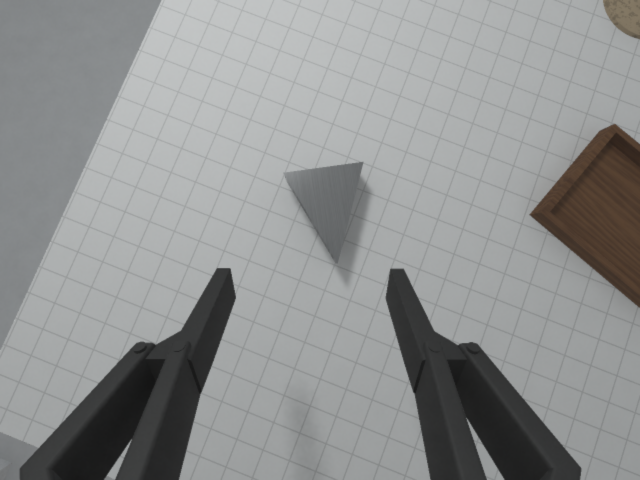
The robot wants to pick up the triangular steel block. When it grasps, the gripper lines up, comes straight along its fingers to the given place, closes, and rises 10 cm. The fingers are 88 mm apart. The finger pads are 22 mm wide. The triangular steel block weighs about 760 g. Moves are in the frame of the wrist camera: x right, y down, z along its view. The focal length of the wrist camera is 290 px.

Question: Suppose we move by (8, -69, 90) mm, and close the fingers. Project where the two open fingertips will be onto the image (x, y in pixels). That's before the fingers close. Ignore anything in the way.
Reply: (272, 189) and (372, 190)

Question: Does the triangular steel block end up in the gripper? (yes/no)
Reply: no
